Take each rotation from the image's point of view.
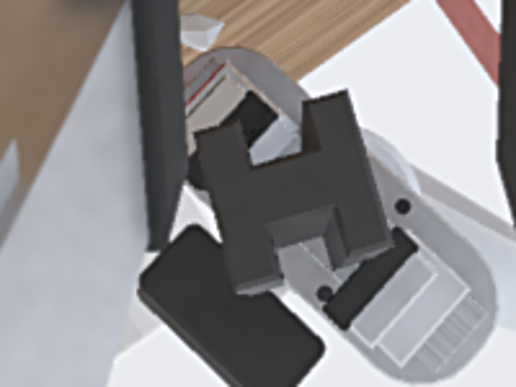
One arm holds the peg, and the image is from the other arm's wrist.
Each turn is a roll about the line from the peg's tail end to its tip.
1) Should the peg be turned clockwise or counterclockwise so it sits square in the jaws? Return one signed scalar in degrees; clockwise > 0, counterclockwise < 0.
-31

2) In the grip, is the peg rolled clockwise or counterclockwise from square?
clockwise
